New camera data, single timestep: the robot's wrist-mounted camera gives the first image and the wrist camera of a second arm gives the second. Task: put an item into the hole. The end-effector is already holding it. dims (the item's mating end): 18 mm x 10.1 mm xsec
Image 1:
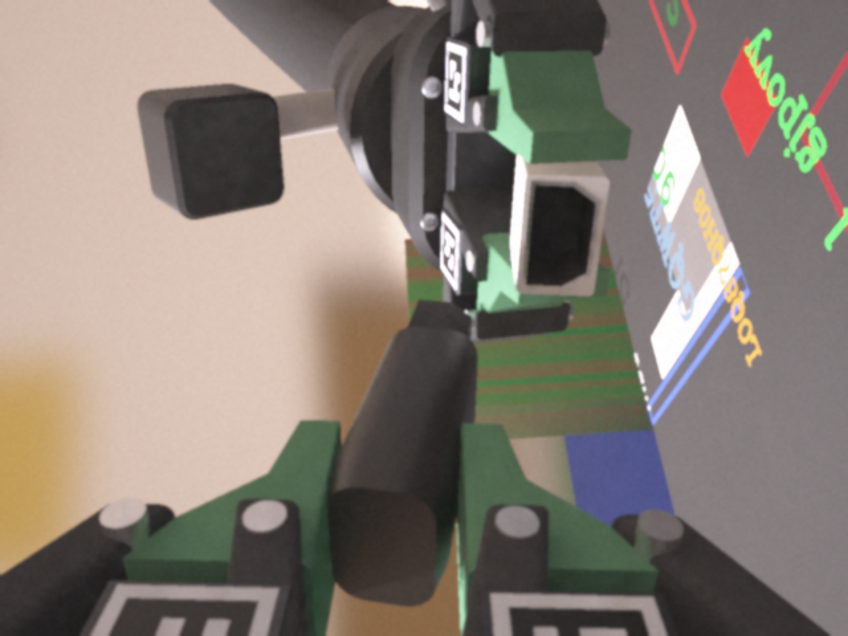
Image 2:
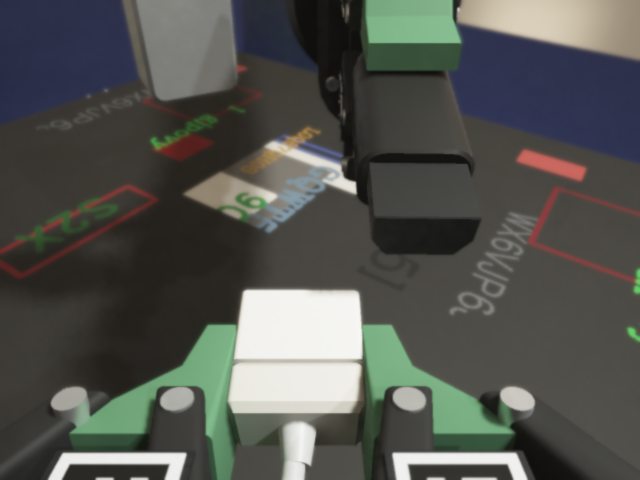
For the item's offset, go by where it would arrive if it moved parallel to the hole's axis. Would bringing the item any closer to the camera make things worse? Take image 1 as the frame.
No
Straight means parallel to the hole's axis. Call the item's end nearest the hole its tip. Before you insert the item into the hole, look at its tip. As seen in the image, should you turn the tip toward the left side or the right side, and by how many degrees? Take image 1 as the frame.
The left side, 6 degrees
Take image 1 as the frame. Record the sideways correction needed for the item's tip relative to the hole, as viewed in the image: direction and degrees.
Left, 6°
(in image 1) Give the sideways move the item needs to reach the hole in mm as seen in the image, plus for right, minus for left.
+22.4 mm
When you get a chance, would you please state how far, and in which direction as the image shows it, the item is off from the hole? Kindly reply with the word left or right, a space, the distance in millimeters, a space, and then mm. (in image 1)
left 22.4 mm
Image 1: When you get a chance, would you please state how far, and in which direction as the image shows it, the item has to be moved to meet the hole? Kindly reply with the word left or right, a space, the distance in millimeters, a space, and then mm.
right 22.4 mm
